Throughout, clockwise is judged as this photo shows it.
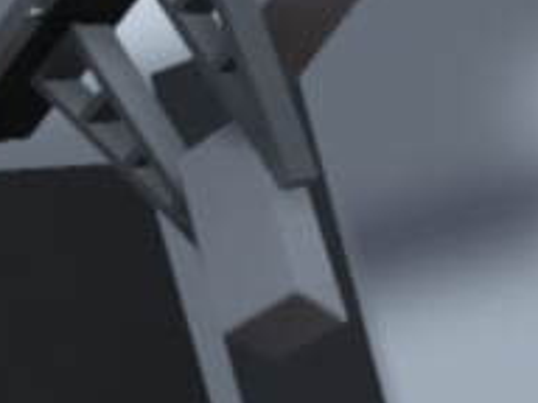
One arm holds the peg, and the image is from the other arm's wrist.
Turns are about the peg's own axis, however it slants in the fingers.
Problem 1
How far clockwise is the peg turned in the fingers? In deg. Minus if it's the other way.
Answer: 15.8
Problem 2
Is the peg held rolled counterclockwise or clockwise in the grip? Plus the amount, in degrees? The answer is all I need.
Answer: 15.8 degrees clockwise
